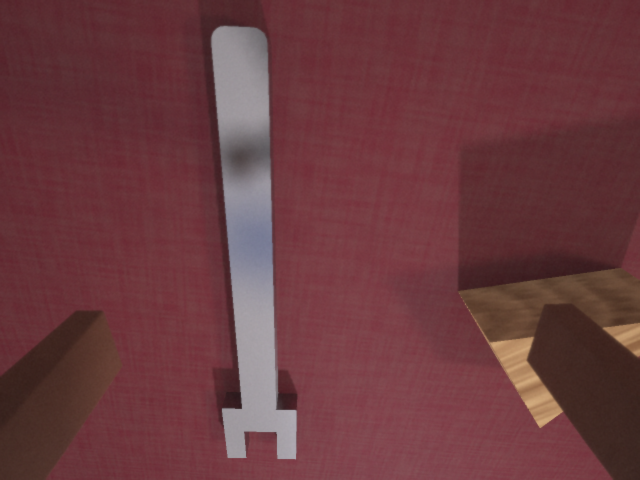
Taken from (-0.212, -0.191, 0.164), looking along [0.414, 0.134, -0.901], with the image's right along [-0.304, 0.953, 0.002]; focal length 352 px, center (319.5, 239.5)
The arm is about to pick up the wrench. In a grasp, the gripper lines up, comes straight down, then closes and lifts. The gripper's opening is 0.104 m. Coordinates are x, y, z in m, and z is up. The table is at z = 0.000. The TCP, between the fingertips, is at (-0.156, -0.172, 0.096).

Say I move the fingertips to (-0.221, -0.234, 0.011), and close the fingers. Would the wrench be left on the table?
Yes.

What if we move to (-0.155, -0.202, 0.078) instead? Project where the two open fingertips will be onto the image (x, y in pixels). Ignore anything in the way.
(39, 273) and (405, 267)

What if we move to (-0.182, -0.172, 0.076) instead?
(158, 213) and (550, 207)

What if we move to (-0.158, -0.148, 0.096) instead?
(211, 354) and (623, 348)
